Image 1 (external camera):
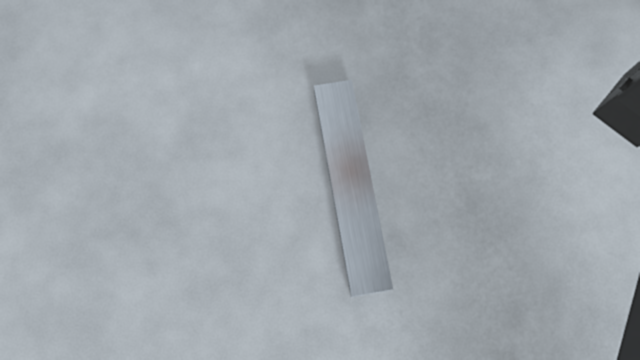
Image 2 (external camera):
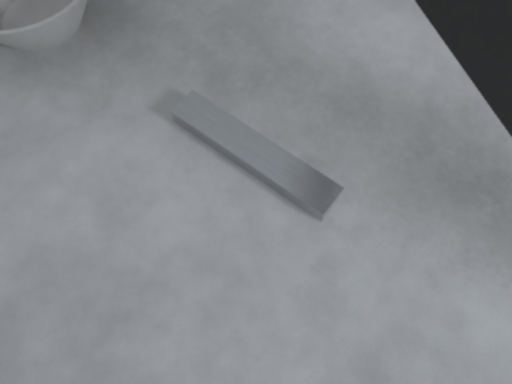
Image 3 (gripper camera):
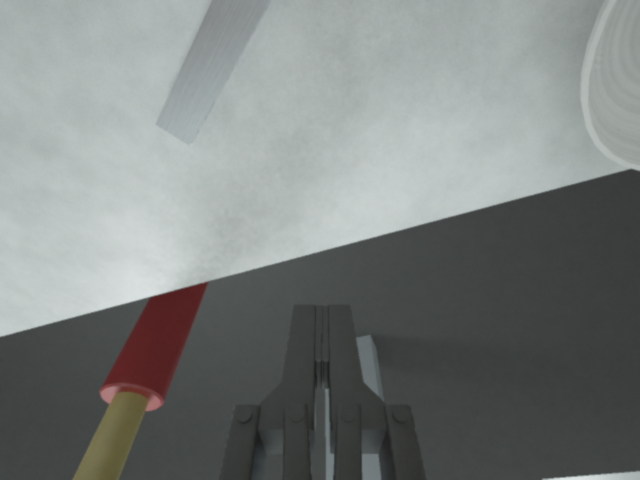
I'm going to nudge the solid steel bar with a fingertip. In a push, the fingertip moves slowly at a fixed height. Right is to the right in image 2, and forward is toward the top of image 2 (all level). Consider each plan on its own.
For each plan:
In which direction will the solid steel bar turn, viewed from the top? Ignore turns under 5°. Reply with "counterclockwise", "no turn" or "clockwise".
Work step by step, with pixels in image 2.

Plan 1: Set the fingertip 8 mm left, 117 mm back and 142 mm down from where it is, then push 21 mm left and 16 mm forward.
Center of mass: [253, 152]
Path: [358, 220] to [325, 199]
The line of the push goes through the center of mass.
That leaves almost no lever to turn it.
Answer: no turn

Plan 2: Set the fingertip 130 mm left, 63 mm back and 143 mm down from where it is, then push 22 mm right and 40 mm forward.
Center of mass: [253, 152]
Path: [181, 151] to [213, 105]
Looking along the push, its line passes 46 mm left of the center of mass.
Pushing on the left turns it clockwise.
Answer: clockwise

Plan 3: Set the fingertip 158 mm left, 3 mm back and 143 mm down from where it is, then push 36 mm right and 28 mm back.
Center of mass: [253, 152]
Path: [151, 85] to [195, 114]
Looking along the push, its line passes 1 mm right of the center of mass.
That leaves almost no lever to turn it.
Answer: no turn
